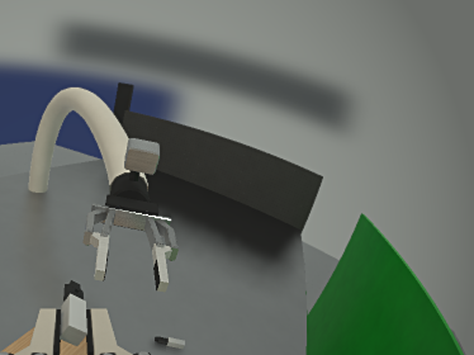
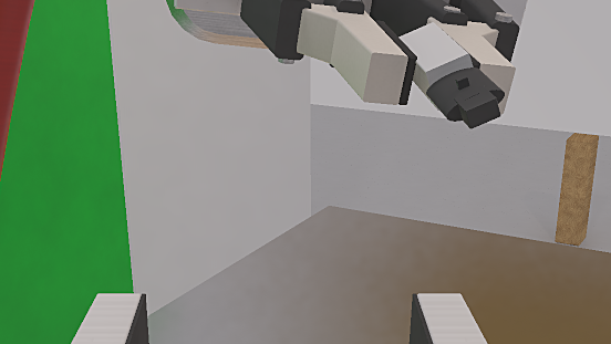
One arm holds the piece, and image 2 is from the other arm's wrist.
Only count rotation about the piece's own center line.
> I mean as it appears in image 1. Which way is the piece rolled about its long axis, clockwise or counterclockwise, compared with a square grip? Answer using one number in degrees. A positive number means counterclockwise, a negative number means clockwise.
-30
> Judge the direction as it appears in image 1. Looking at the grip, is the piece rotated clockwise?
Yes
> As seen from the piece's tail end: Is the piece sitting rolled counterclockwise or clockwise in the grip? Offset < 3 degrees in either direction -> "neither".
Clockwise
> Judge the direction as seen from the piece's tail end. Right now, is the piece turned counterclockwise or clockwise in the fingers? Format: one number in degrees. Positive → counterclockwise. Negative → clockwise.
-30
